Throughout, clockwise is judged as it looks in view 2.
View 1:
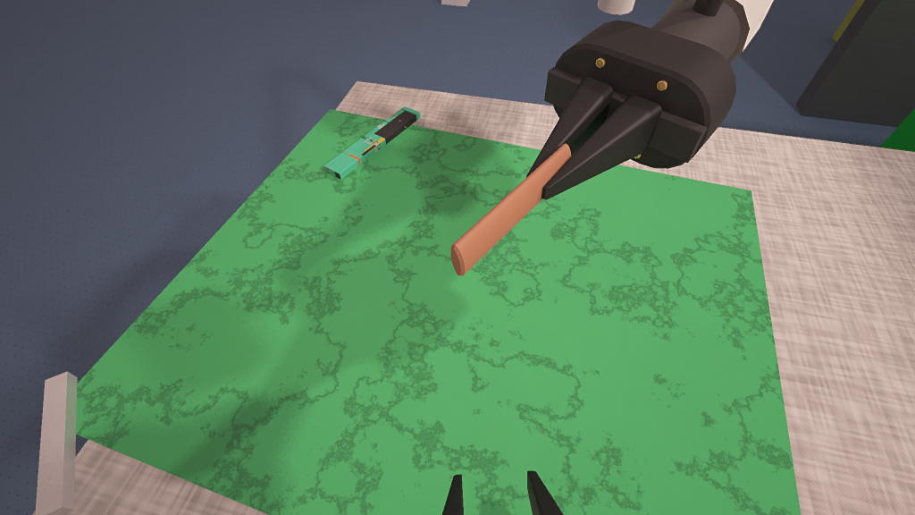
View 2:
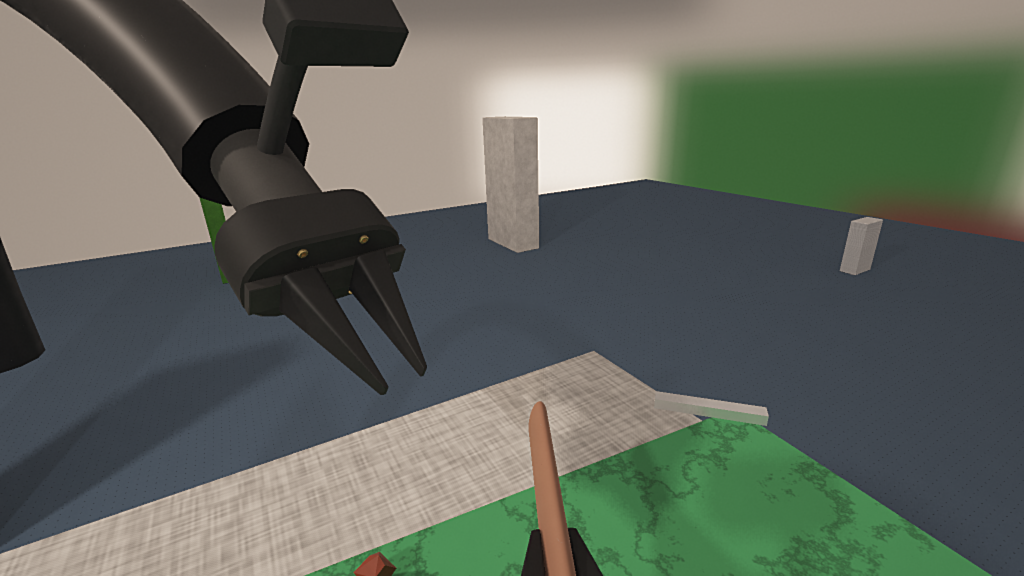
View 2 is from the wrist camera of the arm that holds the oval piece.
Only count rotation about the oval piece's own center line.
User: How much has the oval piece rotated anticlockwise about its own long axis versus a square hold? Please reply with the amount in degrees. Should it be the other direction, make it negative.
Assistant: -5.7
